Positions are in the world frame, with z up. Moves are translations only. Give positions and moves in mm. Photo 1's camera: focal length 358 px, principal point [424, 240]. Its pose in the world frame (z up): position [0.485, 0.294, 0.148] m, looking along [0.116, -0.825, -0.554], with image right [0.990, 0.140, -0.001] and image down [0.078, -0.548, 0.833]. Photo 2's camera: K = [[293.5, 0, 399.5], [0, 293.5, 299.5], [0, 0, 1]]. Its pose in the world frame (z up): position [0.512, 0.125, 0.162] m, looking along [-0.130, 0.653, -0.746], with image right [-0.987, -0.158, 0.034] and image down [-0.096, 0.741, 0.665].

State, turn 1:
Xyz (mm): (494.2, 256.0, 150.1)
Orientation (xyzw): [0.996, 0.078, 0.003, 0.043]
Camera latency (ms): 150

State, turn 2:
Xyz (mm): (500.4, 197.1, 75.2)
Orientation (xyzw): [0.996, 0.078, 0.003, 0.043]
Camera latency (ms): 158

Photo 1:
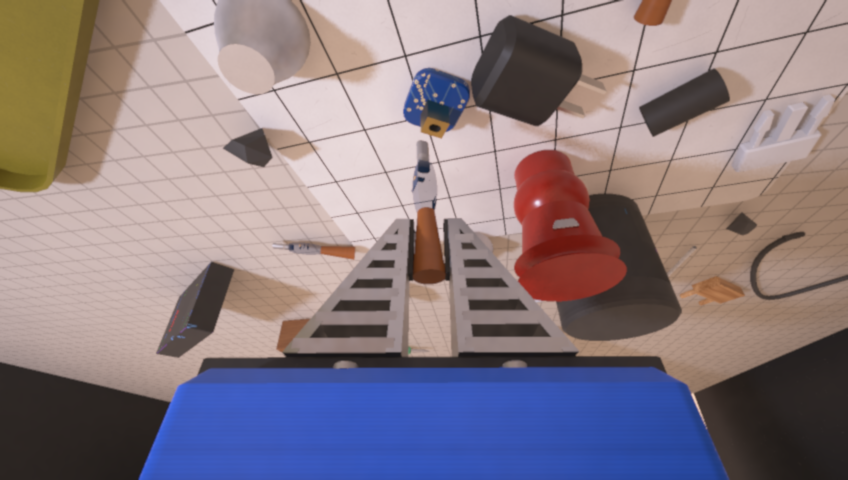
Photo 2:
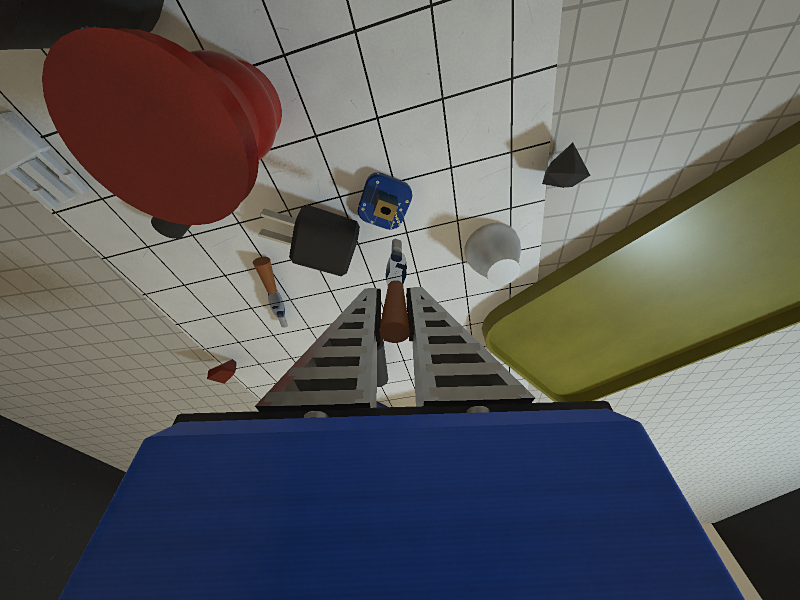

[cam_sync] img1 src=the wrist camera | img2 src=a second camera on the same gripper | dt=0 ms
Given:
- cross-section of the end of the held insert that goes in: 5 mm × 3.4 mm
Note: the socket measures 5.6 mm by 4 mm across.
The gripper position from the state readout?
(500.4, 197.1, 75.2)

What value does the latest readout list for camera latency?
158 ms

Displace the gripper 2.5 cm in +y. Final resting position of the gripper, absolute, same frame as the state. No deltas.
(500.4, 222.1, 75.2)
